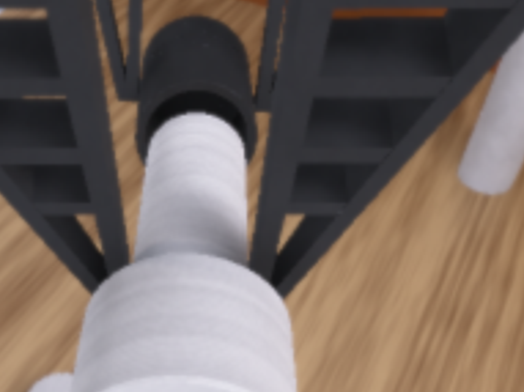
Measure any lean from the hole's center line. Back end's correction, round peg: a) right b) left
a
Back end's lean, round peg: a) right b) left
b
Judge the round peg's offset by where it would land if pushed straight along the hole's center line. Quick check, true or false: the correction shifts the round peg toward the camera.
False
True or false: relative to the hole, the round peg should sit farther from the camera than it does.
True
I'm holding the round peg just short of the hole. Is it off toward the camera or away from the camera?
It's off toward the camera.
